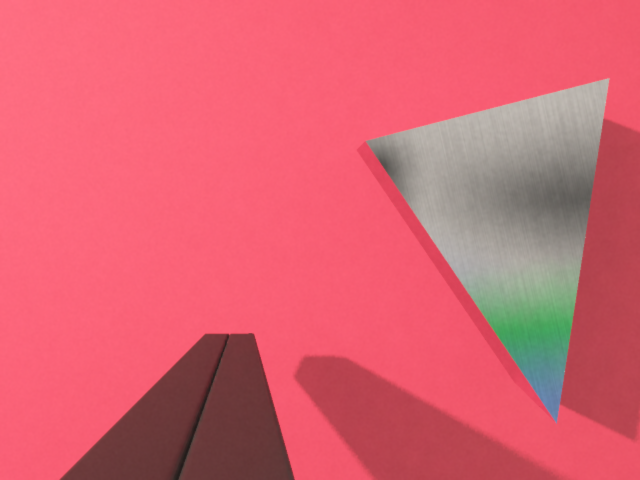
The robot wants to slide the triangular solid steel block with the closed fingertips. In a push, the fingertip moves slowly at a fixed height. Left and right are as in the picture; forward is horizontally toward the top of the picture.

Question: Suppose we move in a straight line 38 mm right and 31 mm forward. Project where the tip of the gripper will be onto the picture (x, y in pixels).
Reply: [438, 177]

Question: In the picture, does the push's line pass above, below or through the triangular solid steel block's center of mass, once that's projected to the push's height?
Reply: Above it

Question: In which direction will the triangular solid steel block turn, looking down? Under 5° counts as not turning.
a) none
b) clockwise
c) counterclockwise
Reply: b
